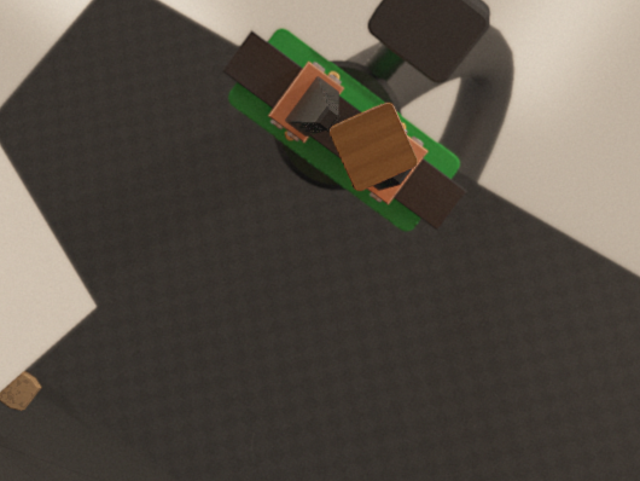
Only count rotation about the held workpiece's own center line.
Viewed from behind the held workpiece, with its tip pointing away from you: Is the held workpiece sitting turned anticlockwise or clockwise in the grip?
Anticlockwise

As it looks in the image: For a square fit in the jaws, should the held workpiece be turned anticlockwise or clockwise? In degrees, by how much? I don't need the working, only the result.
Anticlockwise, 29 degrees

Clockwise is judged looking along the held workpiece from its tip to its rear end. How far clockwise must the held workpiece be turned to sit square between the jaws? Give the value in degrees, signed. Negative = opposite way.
-29

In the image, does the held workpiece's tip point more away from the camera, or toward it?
Toward
